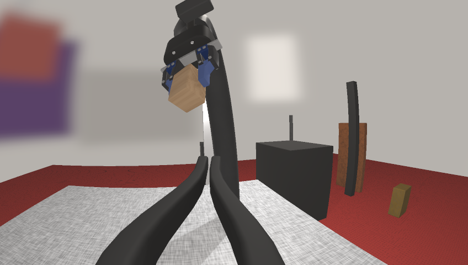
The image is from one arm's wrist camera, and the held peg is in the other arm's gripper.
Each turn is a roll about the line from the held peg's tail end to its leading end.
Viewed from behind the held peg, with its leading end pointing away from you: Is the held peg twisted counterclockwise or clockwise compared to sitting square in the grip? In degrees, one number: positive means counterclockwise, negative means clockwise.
-11.5
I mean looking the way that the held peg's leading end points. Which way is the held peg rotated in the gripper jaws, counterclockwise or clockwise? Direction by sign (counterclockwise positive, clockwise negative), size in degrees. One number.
-11.5
